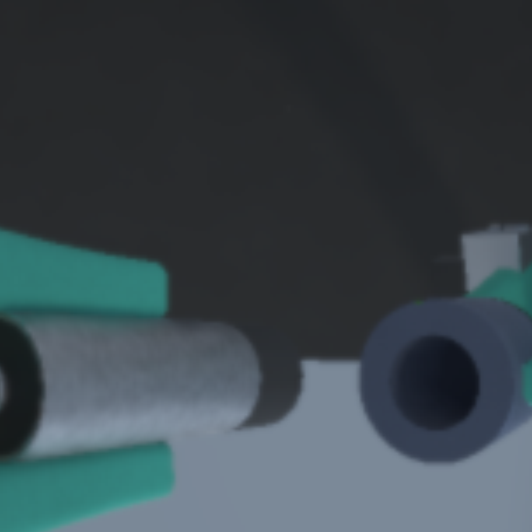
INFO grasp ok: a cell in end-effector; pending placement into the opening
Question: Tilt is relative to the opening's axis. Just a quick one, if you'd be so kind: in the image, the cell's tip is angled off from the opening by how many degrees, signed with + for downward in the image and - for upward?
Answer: +4.3°

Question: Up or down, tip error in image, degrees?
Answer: Down 4.3°

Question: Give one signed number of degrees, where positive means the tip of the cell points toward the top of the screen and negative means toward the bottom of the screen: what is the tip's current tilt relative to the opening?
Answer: -4.3

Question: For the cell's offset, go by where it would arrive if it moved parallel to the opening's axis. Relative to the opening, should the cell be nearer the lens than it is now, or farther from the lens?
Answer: Nearer

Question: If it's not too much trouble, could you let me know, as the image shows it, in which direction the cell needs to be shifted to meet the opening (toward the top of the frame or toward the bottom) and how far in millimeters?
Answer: Toward the bottom of the frame, 7.4 mm

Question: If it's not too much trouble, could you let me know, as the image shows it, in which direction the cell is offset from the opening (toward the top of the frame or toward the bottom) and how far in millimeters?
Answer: Toward the top of the frame, 7.4 mm
